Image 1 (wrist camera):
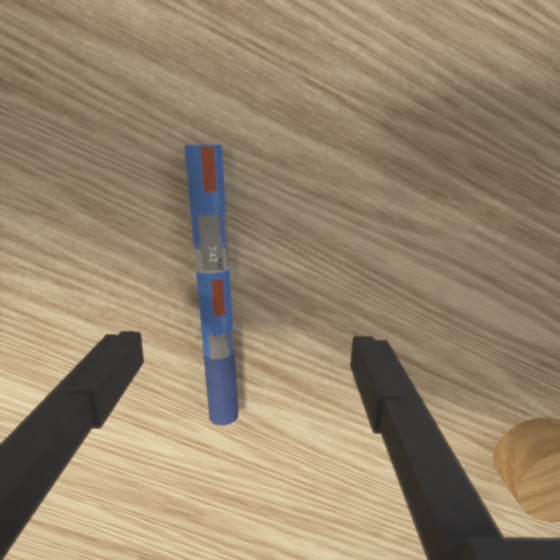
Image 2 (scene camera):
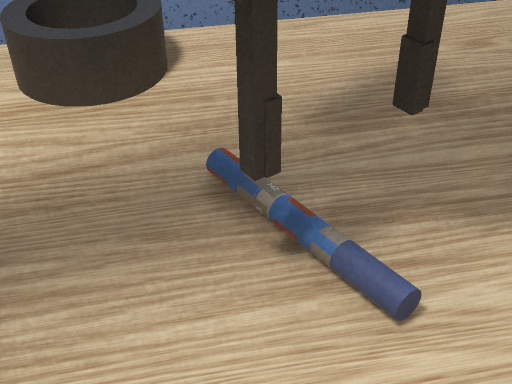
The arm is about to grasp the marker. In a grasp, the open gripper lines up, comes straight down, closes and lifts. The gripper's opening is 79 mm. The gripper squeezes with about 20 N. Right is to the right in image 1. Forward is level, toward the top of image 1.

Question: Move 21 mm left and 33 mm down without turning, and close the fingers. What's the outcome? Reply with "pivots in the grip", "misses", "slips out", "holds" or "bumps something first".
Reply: misses
